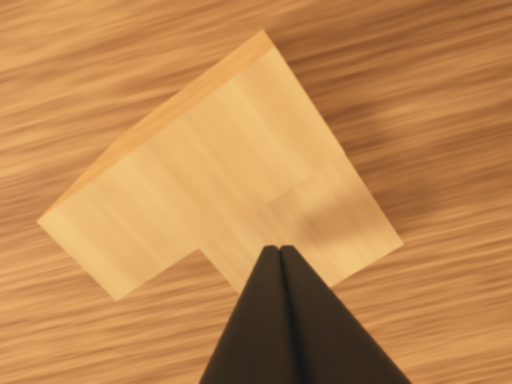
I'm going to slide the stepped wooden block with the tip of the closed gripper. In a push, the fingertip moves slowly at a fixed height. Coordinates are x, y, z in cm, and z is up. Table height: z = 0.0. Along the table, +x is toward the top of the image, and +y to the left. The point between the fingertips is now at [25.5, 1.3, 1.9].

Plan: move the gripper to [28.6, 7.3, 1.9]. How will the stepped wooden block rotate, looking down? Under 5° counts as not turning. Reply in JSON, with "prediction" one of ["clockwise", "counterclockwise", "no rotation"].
{"prediction": "clockwise"}
